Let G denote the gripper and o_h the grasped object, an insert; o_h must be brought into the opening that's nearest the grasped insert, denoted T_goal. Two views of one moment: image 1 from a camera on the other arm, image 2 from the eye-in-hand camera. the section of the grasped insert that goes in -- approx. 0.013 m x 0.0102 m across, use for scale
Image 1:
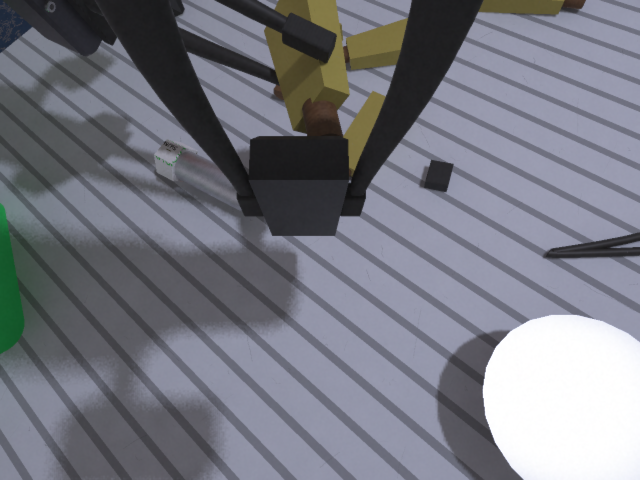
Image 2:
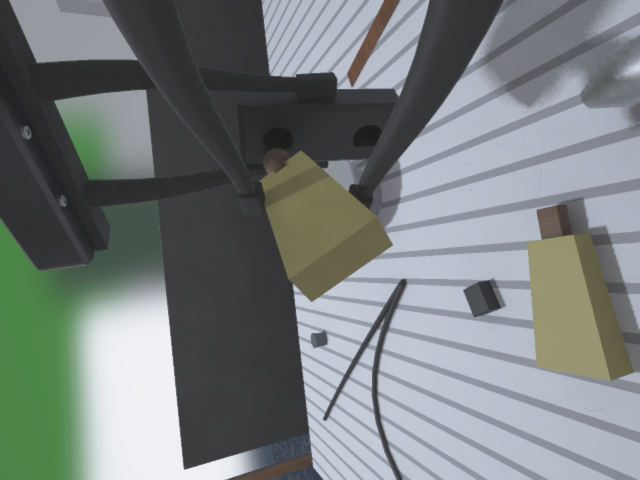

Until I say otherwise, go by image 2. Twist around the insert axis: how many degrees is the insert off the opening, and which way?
31°, counterclockwise

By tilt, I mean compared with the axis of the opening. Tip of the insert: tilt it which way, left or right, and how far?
13° to the right

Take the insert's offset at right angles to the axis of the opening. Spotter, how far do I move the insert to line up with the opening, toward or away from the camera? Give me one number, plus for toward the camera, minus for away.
+7.9 mm

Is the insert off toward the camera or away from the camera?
away from the camera

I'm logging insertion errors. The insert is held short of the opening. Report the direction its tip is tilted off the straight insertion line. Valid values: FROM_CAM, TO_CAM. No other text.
FROM_CAM

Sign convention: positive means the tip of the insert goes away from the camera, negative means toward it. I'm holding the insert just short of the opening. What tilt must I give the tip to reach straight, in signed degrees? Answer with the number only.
-8

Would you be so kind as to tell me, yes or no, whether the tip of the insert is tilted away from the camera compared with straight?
Yes

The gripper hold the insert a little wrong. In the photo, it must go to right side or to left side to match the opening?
Right side

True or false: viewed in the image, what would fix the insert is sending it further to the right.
True
